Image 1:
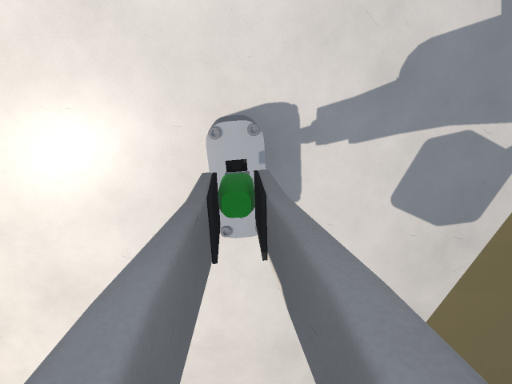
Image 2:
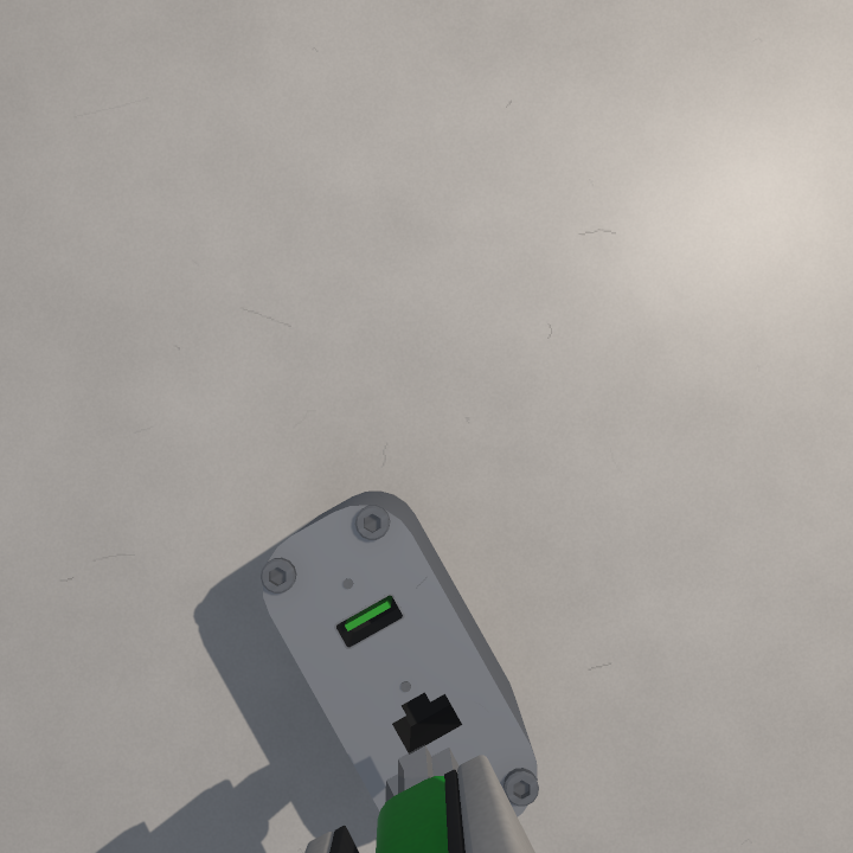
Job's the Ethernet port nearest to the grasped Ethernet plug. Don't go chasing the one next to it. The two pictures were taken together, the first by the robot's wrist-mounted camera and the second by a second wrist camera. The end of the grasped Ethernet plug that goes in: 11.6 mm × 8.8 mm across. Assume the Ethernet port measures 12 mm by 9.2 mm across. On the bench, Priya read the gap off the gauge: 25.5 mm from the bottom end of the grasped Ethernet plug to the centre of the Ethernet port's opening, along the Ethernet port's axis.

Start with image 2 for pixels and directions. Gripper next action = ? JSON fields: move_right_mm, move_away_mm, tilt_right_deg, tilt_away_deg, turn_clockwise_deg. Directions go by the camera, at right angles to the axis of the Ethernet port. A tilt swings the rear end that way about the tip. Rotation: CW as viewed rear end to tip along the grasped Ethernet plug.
{"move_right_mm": 0.0, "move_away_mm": 0.0, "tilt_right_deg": -2, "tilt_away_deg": 0, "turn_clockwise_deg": -2}
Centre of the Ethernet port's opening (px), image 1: (236, 165)
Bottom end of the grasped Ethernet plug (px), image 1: (237, 178)
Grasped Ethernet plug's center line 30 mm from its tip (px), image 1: (236, 198)
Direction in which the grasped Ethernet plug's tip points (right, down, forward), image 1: [-0.03, -0.30, 0.95]
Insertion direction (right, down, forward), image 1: [-0.07, -0.32, 0.95]
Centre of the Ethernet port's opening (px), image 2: (427, 724)
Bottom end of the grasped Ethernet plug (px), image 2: (426, 780)
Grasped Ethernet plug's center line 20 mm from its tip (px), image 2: (431, 842)
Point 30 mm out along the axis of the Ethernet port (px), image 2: (427, 793)
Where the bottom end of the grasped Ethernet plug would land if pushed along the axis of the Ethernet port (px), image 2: (426, 724)
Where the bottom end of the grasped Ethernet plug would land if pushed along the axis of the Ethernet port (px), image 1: (236, 165)
